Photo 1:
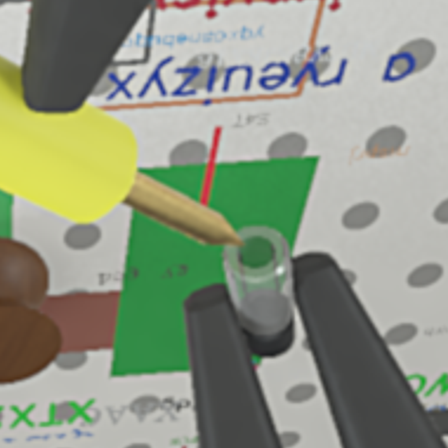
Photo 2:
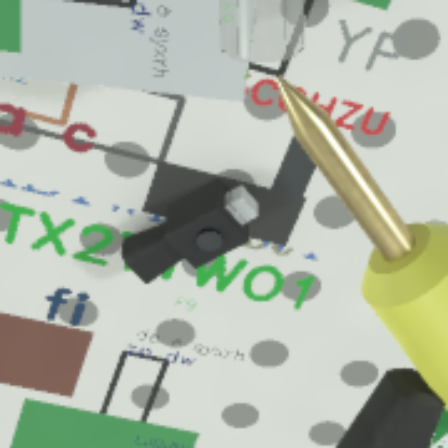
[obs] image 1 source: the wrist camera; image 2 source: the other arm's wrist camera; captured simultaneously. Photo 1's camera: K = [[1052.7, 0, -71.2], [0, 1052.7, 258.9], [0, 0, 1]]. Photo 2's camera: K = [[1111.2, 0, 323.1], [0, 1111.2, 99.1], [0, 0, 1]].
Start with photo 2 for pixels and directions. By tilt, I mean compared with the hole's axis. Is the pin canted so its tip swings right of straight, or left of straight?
Left
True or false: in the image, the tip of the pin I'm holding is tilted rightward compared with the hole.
False
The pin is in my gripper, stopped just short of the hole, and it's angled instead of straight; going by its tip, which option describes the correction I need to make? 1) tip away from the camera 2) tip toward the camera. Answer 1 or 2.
1
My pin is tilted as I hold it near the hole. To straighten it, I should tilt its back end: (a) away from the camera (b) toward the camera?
b
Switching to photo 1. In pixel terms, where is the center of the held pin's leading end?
[241, 244]
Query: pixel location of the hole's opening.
[255, 252]
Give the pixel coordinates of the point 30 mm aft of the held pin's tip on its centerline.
[29, 137]
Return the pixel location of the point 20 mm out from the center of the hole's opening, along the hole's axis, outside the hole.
[241, 152]
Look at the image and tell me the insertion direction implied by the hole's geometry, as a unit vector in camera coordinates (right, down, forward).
[0.32, 0.44, 0.84]
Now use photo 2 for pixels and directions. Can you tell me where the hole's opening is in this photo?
[262, 52]
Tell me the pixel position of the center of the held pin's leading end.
[278, 78]
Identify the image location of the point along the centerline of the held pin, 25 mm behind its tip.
[429, 290]
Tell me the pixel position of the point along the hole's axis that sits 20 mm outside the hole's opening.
[266, 276]
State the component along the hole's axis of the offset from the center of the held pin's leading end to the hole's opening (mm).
2.3 mm
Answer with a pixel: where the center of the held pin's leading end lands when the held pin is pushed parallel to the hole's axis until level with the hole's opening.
[278, 51]
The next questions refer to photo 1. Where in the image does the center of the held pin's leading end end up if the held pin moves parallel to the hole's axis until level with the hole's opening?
[243, 253]
